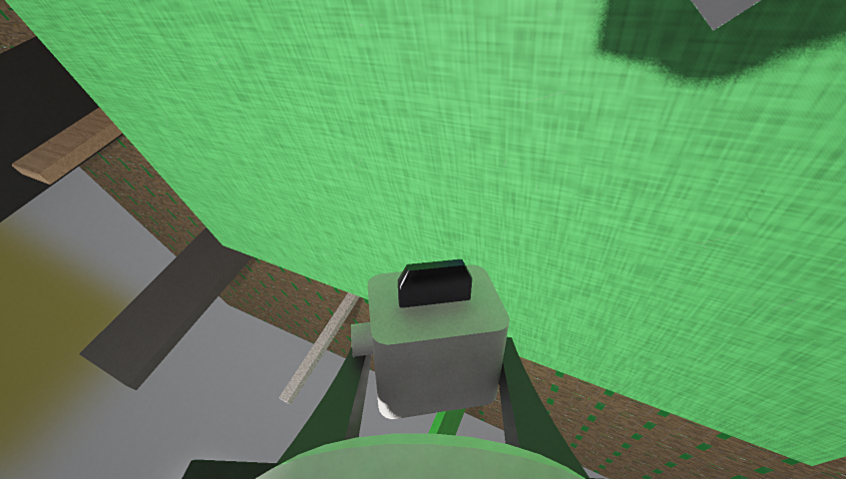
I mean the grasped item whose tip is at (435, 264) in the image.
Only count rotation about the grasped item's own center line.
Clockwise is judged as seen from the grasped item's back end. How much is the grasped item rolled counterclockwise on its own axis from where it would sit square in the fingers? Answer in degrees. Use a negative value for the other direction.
-12

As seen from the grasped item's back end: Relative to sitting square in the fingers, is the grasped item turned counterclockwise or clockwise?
clockwise

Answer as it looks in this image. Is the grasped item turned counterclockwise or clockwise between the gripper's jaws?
counterclockwise
